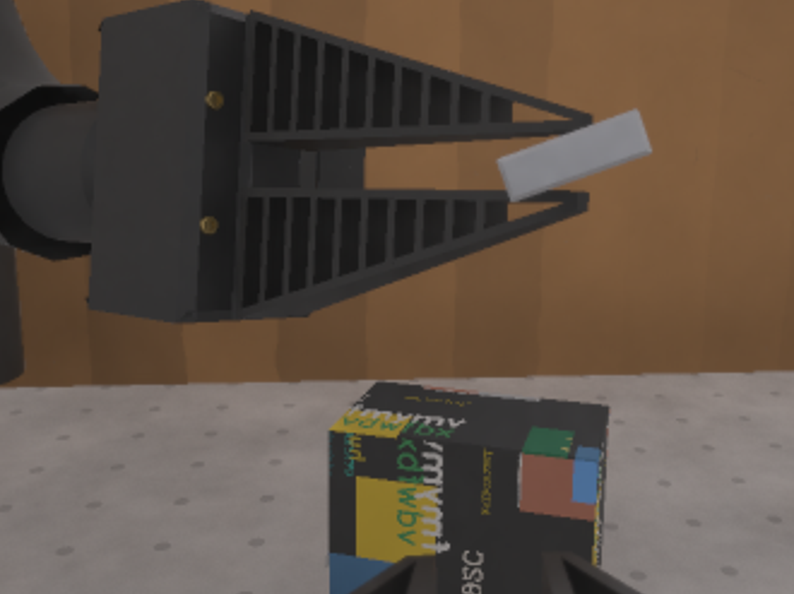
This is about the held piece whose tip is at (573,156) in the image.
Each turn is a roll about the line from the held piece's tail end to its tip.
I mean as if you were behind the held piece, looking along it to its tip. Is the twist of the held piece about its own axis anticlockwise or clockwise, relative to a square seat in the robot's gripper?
clockwise

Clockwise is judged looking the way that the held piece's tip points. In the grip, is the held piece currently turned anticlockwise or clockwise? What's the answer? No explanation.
clockwise
